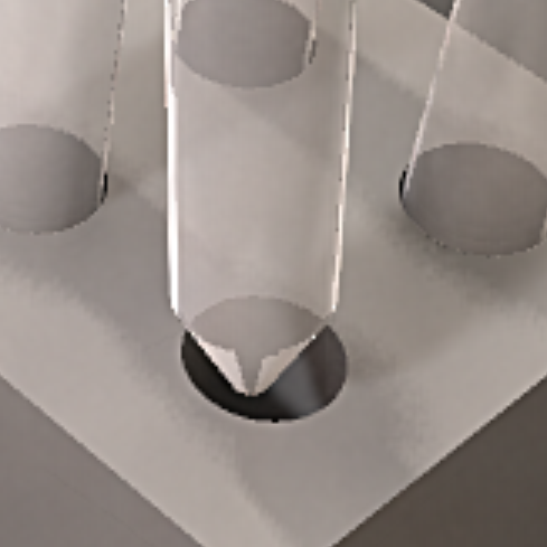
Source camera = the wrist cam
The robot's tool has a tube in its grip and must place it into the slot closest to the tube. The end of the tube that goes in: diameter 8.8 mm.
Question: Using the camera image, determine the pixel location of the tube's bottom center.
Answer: x=250, y=378

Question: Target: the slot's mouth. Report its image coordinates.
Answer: x=263, y=357

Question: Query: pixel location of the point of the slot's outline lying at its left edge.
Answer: x=182, y=339

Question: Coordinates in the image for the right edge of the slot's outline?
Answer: x=346, y=375

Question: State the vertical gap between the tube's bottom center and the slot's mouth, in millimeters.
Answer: 1.2

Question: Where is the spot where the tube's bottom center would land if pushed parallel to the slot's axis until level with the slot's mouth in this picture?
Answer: x=248, y=391

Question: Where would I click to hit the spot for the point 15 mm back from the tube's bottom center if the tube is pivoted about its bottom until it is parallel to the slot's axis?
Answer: x=291, y=197

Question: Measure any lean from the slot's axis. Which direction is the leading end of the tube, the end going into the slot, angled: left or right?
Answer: right

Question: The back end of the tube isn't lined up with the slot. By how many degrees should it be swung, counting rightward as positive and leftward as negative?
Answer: +7°

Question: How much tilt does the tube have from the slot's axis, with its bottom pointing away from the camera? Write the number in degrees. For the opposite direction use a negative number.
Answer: 3

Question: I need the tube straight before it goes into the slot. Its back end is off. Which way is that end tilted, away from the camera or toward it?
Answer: Toward the camera.

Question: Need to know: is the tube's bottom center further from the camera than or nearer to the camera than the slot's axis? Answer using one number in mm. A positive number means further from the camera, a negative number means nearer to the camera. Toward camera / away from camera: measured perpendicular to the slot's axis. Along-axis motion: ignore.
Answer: -2.7

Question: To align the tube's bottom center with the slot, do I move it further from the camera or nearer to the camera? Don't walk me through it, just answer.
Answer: Further

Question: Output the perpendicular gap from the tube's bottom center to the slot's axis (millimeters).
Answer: 2.8
